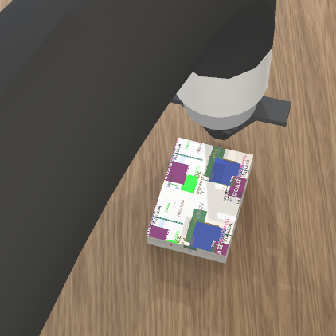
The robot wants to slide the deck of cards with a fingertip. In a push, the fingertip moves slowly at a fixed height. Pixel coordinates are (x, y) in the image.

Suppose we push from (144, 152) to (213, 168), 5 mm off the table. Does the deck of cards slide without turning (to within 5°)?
No.
